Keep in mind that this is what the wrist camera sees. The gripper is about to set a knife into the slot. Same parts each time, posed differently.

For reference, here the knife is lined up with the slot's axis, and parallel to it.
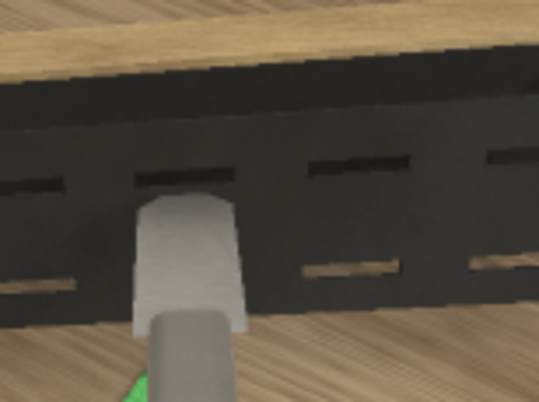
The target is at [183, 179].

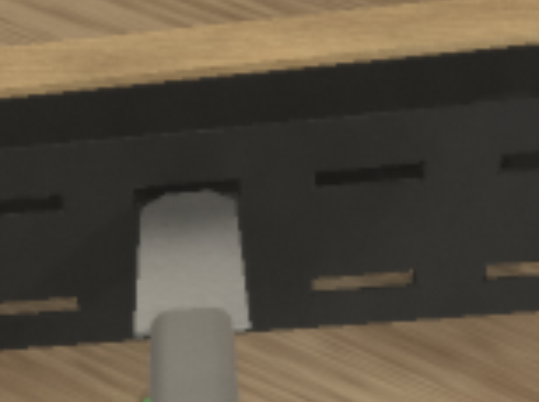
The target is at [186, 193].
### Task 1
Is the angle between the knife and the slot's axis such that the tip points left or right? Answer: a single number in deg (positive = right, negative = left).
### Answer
0
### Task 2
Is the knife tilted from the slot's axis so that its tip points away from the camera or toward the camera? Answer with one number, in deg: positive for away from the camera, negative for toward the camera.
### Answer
0
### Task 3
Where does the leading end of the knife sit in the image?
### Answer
[187, 193]
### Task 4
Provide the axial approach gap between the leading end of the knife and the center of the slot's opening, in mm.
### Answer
0

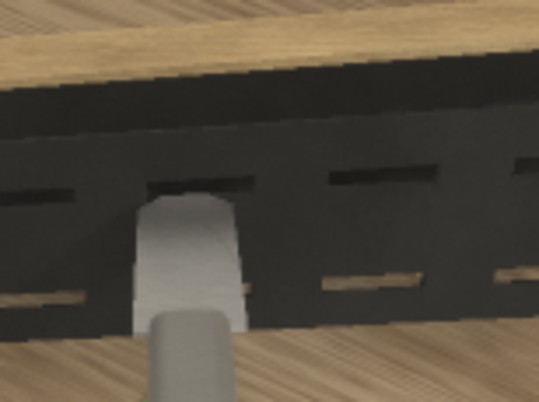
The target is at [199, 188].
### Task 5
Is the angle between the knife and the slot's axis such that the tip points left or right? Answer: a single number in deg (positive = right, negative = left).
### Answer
0
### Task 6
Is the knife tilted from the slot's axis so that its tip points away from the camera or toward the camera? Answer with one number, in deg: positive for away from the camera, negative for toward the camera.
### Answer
0
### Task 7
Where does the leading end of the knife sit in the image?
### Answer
[184, 195]
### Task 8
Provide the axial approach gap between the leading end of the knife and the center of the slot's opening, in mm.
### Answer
0

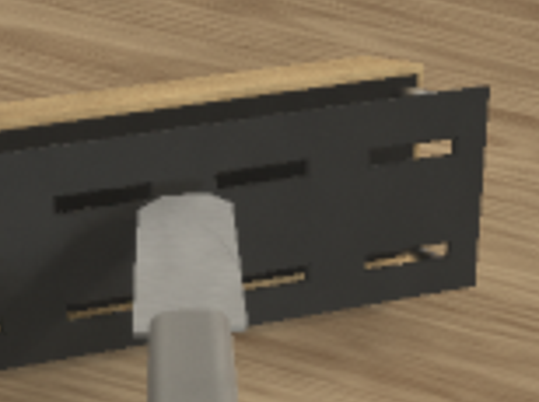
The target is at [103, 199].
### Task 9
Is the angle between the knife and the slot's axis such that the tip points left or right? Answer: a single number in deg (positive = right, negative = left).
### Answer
+16
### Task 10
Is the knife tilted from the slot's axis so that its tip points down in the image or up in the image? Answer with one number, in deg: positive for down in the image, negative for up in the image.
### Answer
-13
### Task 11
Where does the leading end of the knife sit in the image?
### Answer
[184, 195]
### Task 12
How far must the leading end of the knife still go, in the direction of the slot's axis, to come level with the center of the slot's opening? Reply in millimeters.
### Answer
Can't tell exactly at this size: about 1 to 30 mm. A closer look would help.

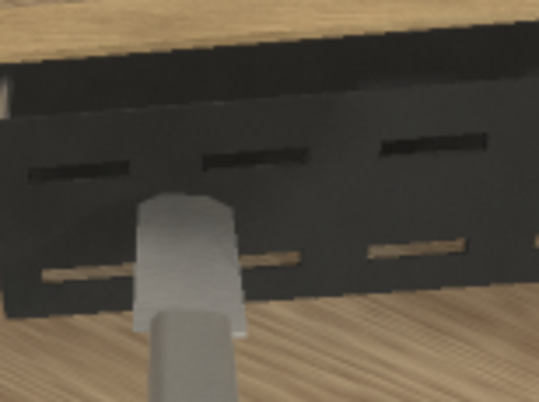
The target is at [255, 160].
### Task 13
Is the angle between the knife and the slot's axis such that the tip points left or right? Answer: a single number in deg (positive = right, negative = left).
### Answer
+3
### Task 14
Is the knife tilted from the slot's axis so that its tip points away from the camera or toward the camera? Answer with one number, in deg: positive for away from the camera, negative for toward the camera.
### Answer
+3
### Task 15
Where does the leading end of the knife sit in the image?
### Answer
[184, 195]
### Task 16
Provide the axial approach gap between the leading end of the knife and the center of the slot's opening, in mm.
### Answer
7
